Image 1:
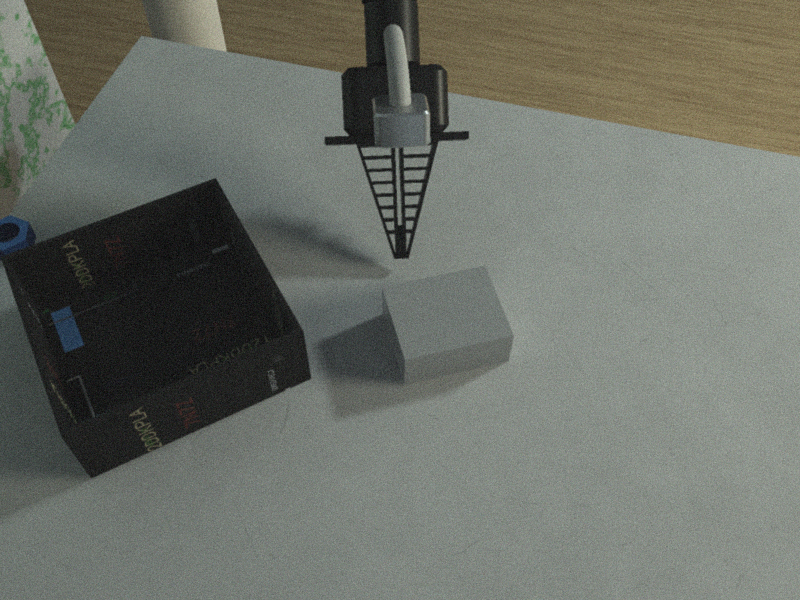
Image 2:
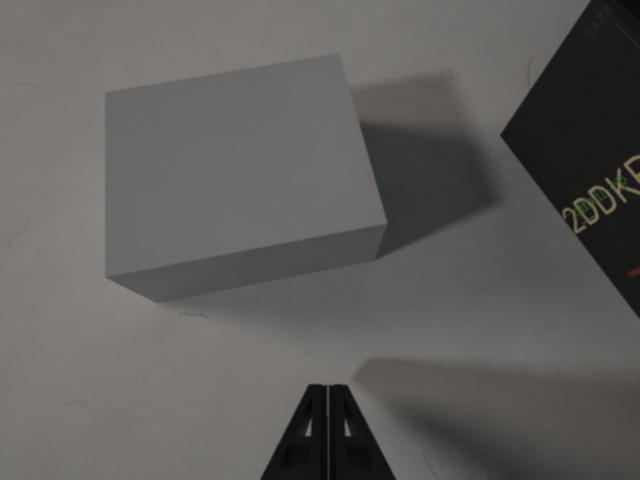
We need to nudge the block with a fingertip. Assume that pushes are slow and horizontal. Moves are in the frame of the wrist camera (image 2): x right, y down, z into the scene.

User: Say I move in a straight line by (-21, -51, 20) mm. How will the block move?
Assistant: It slides along with almost no turn.

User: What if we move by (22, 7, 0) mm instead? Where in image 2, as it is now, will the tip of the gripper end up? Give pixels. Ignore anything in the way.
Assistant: (402, 414)

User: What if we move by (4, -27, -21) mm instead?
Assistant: (347, 314)
